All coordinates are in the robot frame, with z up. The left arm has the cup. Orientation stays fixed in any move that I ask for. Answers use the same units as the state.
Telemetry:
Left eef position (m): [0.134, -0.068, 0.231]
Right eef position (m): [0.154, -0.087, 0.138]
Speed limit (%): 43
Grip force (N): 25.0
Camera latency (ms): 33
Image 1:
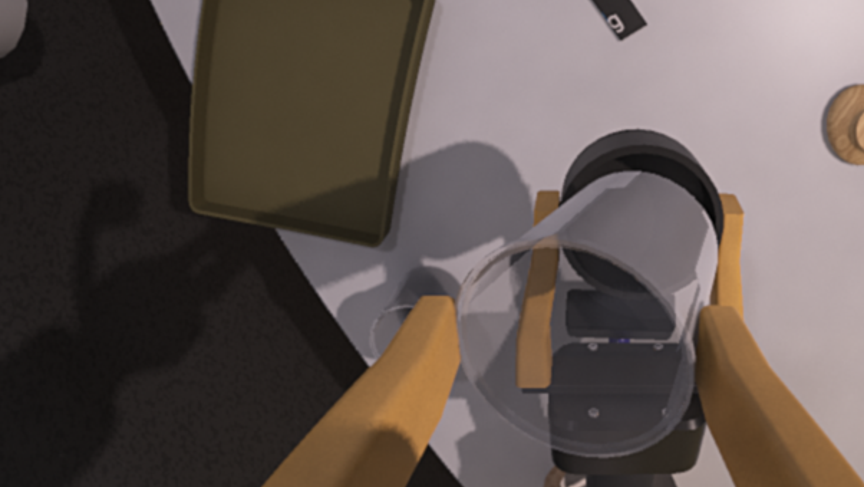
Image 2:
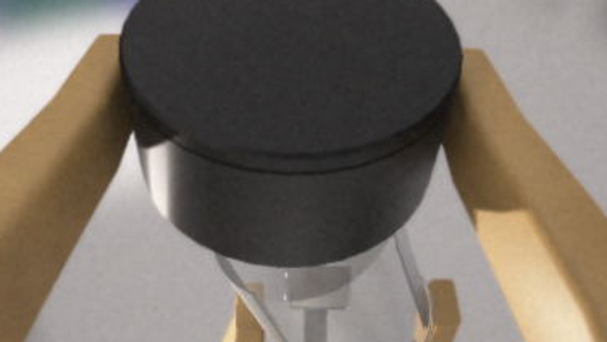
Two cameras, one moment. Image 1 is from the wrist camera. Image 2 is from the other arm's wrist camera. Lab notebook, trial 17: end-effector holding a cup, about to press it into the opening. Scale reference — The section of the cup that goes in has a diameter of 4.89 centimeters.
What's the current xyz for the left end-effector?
[0.134, -0.068, 0.231]
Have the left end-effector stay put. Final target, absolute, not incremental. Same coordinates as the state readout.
[0.134, -0.068, 0.231]
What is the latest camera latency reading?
33 ms
